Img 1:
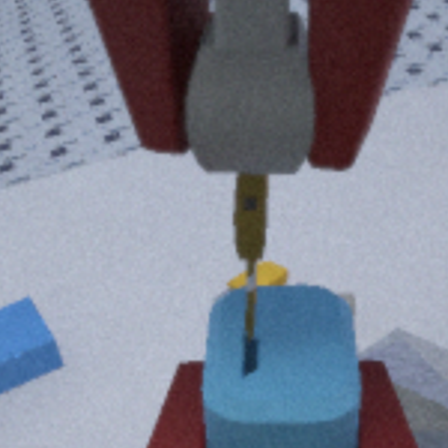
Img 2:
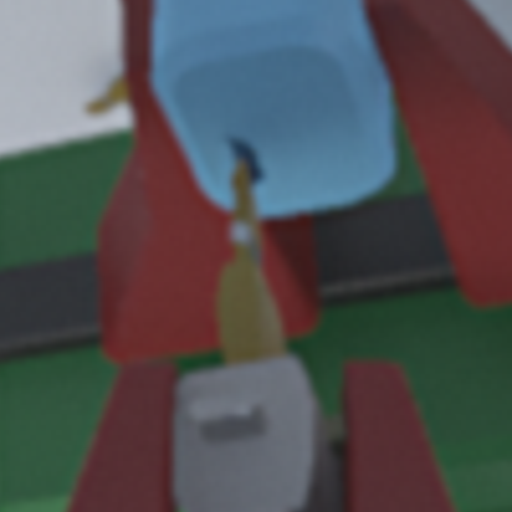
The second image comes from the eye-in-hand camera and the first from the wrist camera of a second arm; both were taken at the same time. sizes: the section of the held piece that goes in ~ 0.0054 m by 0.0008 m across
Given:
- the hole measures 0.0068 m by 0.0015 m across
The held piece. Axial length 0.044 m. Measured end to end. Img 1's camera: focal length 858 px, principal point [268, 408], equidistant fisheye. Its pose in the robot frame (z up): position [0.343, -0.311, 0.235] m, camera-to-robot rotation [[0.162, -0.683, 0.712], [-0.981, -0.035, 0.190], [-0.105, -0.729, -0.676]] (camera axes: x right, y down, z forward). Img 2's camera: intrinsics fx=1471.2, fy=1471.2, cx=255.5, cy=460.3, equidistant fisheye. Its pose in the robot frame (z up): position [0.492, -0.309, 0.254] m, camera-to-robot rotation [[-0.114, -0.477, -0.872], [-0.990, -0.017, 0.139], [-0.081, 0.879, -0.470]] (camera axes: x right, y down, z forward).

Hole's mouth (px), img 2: [248, 164]

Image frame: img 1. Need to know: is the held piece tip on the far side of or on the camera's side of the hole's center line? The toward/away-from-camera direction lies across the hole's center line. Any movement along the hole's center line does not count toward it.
Far side

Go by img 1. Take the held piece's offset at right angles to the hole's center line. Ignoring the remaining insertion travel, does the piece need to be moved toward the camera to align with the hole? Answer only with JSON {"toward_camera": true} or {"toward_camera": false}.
{"toward_camera": true}
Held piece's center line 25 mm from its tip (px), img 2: [259, 461]

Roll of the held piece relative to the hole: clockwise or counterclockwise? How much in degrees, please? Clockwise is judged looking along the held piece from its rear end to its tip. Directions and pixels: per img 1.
Clockwise, 1°

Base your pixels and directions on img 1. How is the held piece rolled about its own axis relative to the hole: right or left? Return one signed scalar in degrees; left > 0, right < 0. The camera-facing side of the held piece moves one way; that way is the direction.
1
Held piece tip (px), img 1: [251, 334]
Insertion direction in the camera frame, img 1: [0.02, 0.72, 0.69]
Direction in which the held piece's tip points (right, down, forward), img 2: [-0.04, -0.87, 0.48]
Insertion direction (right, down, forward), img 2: [-0.01, -0.88, 0.48]
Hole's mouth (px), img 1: [250, 354]
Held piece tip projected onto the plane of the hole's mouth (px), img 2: [244, 153]
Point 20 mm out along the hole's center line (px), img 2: [250, 388]

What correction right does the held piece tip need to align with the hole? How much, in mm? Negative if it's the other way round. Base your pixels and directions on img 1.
-0.1

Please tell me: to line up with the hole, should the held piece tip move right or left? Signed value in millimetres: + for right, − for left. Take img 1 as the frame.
-0.1
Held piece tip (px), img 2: [244, 167]
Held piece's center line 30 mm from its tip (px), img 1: [253, 40]

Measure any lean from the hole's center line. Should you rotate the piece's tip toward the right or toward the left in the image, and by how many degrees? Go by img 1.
Toward the right, 2°

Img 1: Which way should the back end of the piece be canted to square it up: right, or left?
It should be canted left.
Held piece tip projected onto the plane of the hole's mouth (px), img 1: [251, 345]

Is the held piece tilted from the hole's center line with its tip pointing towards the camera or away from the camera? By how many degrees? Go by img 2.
0°
